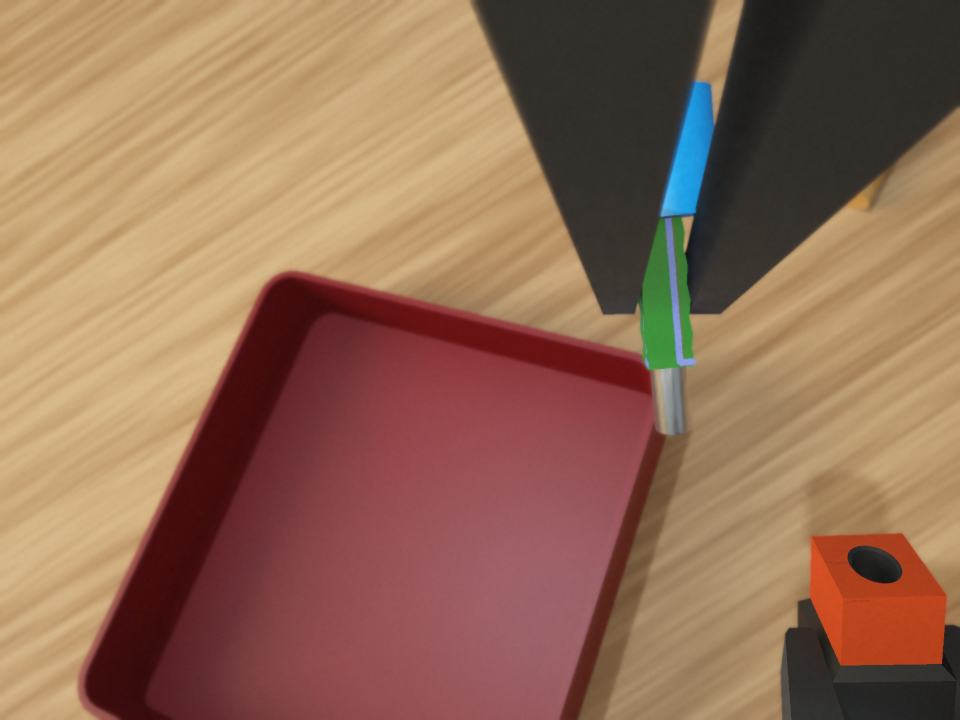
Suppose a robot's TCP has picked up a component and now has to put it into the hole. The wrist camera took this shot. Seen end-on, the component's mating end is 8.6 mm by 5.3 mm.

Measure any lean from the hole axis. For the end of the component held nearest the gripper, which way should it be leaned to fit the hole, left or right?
right
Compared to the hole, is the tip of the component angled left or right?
Right.
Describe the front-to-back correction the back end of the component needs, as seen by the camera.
Leaning toward the camera
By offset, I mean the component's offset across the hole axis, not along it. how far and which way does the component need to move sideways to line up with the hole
28.0 mm right
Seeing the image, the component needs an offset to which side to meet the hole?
The right
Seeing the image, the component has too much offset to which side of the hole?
The left
